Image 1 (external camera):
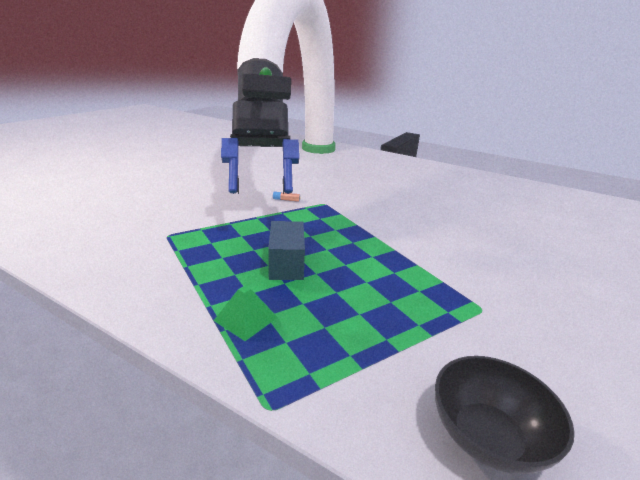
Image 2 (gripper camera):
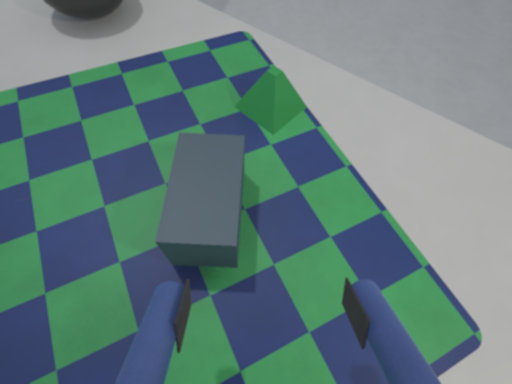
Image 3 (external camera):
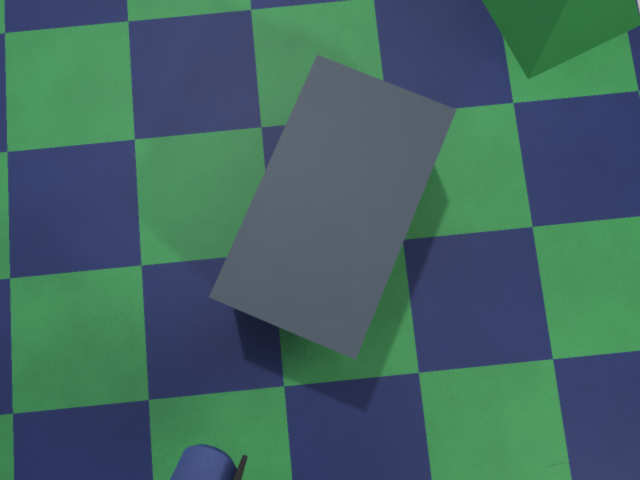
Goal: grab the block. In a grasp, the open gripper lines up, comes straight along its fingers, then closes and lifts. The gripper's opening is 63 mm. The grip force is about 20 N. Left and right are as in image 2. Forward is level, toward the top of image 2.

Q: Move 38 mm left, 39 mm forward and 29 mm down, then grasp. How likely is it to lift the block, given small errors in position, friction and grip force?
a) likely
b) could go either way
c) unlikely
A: b

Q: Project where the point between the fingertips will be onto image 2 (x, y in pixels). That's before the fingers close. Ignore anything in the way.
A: (195, 228)

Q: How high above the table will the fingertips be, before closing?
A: 48 mm

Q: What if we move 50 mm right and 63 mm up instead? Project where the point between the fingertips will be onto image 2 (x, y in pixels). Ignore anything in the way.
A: (501, 238)

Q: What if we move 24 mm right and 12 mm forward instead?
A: (321, 262)

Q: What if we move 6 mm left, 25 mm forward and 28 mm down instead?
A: (251, 253)

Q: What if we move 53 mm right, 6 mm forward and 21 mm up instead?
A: (415, 265)
